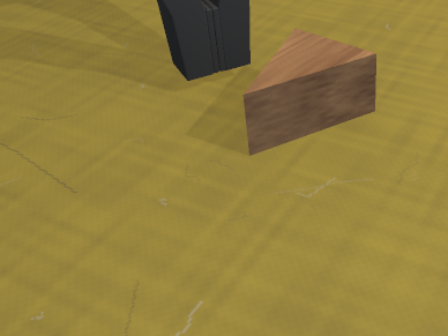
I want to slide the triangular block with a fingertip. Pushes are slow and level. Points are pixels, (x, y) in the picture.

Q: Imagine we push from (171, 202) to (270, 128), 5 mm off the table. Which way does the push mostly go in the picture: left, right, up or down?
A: right

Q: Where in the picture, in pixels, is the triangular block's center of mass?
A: (308, 86)

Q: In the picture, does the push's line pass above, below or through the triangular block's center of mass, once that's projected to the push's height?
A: Through it

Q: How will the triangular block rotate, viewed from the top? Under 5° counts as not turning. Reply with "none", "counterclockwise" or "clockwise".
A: none
